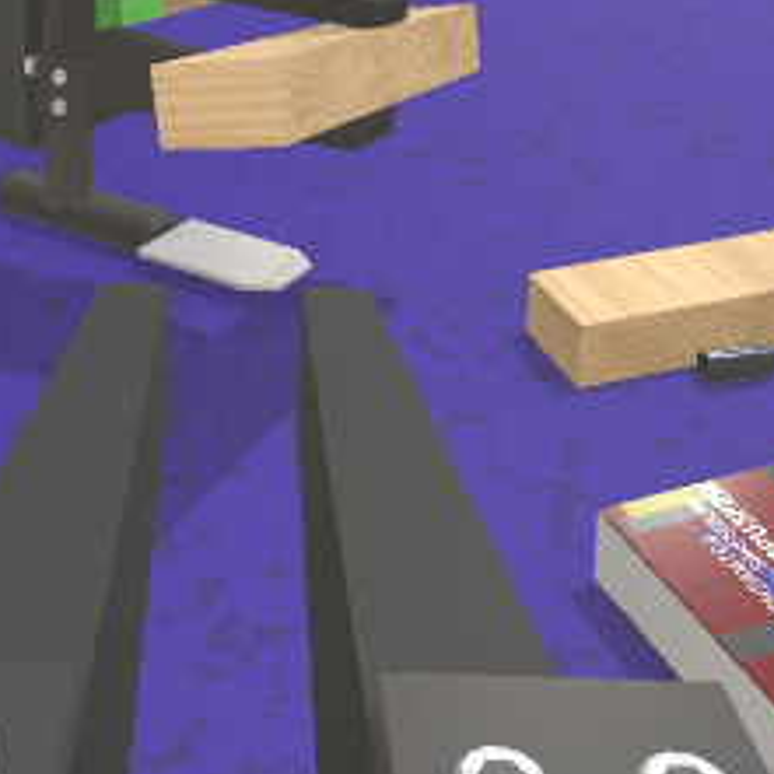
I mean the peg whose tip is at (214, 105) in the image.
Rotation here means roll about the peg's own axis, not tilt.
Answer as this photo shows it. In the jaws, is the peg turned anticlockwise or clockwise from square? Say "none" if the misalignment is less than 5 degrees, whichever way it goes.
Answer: Anticlockwise
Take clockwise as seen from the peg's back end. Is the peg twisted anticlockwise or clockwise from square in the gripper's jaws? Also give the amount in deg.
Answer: 15 degrees clockwise
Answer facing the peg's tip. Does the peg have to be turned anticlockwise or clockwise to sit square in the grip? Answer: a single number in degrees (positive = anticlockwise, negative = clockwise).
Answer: -15
